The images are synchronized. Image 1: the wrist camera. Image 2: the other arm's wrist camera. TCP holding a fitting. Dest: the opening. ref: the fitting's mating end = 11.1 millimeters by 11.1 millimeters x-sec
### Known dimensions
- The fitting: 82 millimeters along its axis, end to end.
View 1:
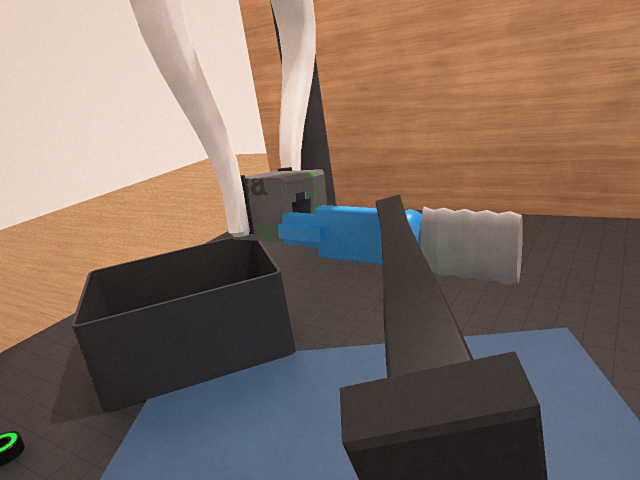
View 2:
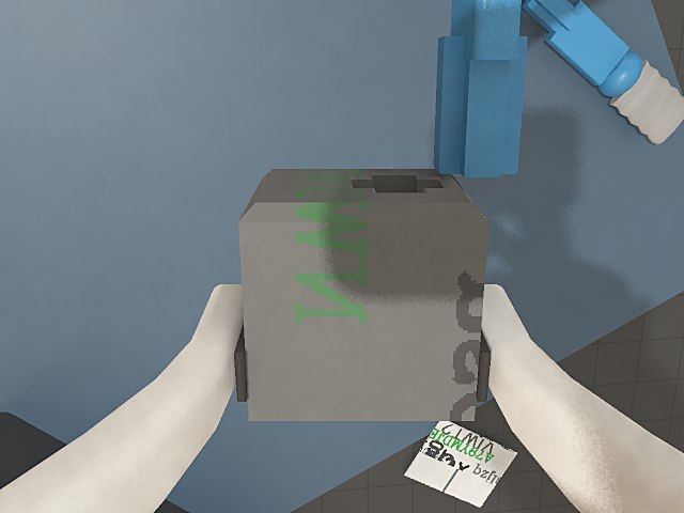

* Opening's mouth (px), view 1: (302, 208)
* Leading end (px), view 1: (286, 228)
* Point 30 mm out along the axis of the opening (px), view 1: (370, 208)
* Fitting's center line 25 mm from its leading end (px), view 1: (344, 233)
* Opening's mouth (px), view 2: (396, 182)
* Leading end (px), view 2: (474, 171)
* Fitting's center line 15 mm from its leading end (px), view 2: (480, 63)
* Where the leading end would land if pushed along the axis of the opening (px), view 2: (474, 174)
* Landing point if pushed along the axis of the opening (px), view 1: (286, 227)
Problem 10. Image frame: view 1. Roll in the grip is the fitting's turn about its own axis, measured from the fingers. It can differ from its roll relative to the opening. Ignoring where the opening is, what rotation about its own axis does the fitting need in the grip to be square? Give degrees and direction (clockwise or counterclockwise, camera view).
22.2° counterclockwise
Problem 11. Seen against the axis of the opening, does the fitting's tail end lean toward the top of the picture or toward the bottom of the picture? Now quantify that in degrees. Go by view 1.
2.7° down
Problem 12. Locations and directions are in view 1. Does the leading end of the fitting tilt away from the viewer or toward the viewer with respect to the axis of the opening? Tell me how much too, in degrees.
0.5° toward
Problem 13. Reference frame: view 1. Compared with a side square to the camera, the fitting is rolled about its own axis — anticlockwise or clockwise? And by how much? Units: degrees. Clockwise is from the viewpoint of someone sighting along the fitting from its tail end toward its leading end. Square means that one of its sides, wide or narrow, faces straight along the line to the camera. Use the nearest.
16.0° anticlockwise
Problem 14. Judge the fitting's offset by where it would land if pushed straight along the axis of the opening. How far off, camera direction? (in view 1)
10 mm too close to the camera.
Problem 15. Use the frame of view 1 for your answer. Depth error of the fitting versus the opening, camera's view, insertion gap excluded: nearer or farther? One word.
nearer
